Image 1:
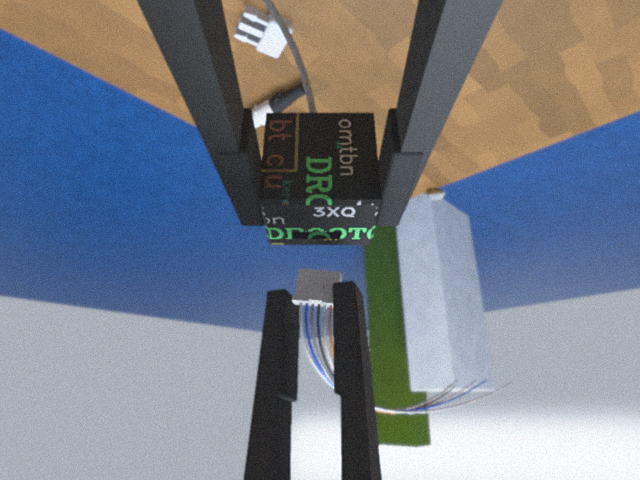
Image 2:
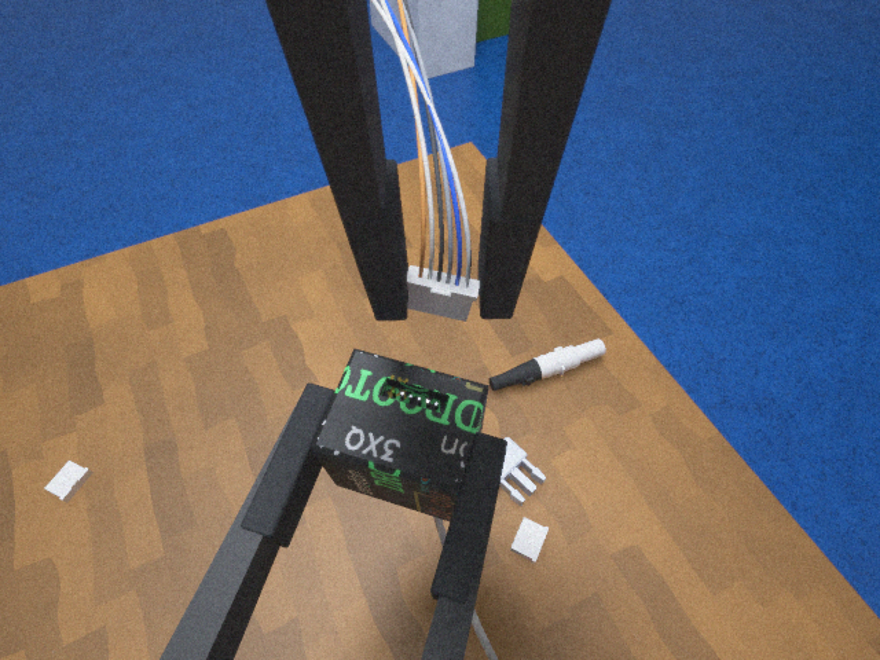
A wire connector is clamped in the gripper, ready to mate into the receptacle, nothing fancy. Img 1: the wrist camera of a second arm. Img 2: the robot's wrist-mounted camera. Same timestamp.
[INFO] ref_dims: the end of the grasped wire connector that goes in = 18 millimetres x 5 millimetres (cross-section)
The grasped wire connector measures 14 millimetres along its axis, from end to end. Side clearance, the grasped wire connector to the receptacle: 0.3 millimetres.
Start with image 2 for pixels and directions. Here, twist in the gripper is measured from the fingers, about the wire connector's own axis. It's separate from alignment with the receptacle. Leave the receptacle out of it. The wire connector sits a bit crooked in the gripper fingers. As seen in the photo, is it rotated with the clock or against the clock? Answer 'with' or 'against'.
with
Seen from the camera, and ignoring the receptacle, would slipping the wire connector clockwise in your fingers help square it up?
No
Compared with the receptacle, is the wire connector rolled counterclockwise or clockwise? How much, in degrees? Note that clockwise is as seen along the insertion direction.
counterclockwise, 7 degrees
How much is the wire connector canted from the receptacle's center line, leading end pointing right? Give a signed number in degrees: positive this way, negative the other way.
-7
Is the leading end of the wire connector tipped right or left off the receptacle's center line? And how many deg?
left, 7 degrees
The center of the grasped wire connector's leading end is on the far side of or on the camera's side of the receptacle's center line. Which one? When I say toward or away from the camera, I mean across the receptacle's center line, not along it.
far side
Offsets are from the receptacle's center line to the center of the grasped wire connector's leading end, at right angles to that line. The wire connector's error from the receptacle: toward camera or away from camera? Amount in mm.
Away from camera, 25 mm.
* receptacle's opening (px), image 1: (316, 235)
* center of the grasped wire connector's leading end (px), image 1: (320, 272)
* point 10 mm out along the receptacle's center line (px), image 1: (315, 259)
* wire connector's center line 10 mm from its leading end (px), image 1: (317, 294)
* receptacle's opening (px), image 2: (414, 395)
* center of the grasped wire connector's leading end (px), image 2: (437, 308)
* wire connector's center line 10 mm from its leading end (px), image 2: (441, 289)
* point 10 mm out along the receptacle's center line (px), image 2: (412, 380)
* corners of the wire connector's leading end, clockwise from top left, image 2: (408, 294), (468, 307), (466, 322), (405, 308)
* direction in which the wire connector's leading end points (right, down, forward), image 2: [-0.12, 0.47, 0.87]
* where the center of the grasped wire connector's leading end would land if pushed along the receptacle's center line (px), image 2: (437, 314)
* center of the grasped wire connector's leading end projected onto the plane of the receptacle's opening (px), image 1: (320, 264)
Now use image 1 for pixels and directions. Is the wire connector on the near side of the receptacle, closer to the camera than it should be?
No
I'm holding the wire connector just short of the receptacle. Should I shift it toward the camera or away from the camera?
I should shift it toward the camera.
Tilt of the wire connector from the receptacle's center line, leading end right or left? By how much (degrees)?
right, 7 degrees
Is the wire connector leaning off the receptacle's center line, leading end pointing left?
no
